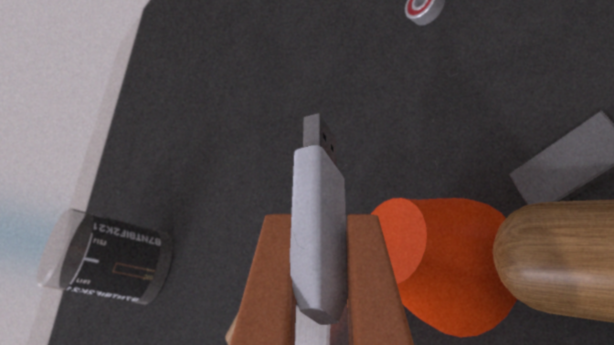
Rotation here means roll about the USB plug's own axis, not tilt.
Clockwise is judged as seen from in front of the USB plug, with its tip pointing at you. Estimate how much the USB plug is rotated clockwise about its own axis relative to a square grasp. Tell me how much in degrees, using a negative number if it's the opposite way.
23
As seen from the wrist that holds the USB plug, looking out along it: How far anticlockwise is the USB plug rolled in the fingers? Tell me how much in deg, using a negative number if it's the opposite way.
23
